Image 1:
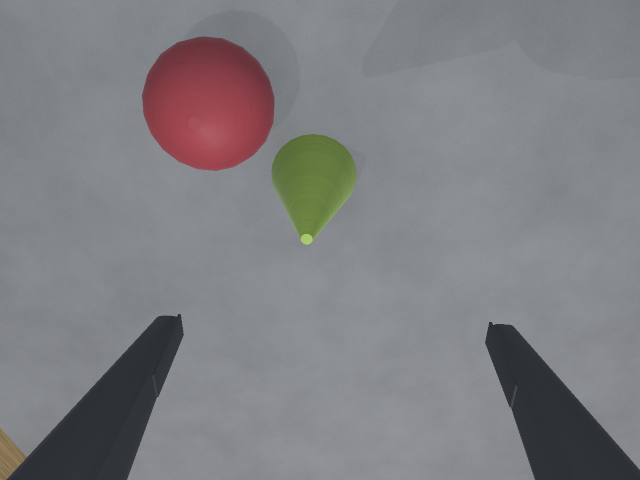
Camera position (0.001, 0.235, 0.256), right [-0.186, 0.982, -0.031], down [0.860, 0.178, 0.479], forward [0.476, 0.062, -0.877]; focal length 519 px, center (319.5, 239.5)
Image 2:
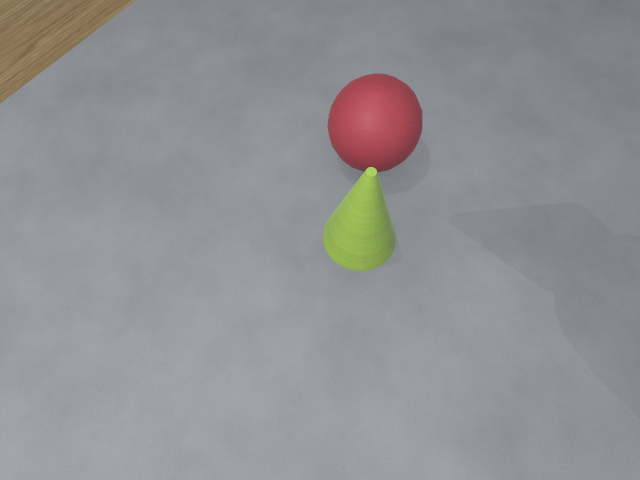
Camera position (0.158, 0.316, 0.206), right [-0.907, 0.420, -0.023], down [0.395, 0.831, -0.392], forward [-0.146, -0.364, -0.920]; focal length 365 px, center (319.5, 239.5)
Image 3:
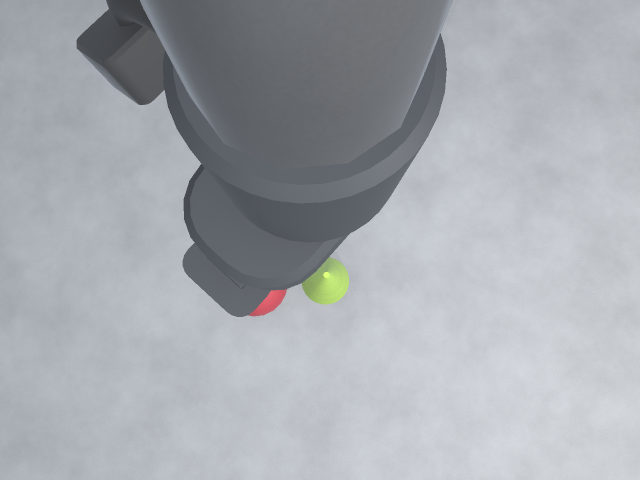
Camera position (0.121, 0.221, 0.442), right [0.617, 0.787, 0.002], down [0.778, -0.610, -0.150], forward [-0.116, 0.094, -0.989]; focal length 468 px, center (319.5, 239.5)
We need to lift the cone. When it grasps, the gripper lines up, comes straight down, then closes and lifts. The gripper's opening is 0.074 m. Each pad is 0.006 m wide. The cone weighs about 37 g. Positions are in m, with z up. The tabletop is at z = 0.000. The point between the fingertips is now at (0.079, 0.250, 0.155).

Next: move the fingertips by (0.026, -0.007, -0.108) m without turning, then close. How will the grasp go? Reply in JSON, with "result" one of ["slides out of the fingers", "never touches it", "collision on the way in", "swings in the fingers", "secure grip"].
{"result": "secure grip"}

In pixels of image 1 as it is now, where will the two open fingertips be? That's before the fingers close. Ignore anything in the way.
(225, 218) and (390, 222)

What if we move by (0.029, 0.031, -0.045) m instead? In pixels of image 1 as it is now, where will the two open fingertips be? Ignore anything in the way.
(299, 325) and (512, 330)
